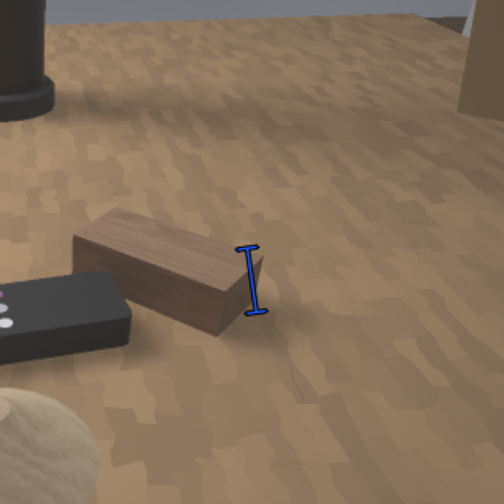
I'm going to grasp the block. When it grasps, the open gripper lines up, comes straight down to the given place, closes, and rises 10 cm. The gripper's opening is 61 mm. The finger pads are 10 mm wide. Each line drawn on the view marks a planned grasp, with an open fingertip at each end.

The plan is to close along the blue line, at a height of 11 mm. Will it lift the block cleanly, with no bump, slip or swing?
No.
